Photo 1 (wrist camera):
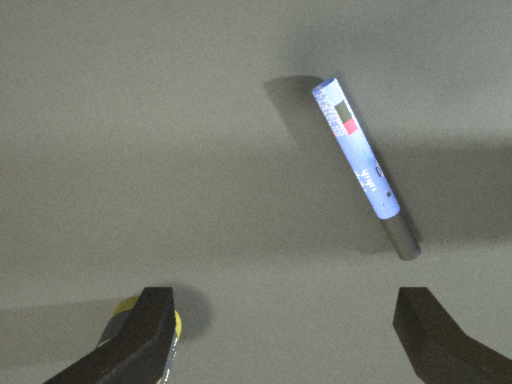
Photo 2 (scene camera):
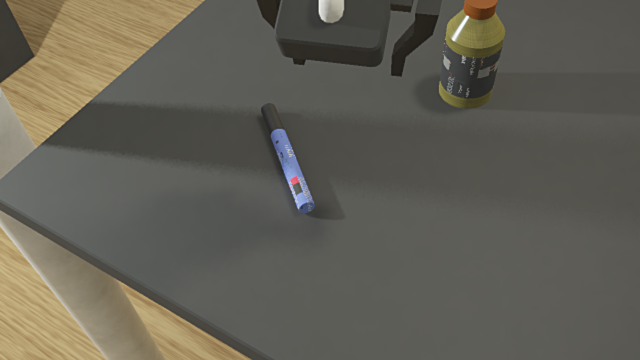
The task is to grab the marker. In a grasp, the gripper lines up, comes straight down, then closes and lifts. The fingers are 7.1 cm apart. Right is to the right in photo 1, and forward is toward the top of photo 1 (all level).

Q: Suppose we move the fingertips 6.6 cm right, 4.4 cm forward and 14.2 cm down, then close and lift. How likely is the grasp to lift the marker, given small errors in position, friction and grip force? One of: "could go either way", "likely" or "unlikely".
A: unlikely

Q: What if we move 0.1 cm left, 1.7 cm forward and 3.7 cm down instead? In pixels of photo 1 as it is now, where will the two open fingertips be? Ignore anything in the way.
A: (187, 209) and (367, 209)

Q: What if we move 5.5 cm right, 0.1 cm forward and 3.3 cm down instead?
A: (327, 248) and (503, 248)

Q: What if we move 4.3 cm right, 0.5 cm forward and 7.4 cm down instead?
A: (289, 197) and (431, 197)

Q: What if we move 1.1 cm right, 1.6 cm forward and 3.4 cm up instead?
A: (185, 356) and (509, 356)

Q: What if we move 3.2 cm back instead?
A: (182, 378) and (382, 378)

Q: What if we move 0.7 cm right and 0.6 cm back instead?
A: (196, 322) and (412, 322)

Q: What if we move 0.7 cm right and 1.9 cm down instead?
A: (204, 271) and (397, 271)

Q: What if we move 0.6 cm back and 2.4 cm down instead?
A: (188, 277) and (371, 277)
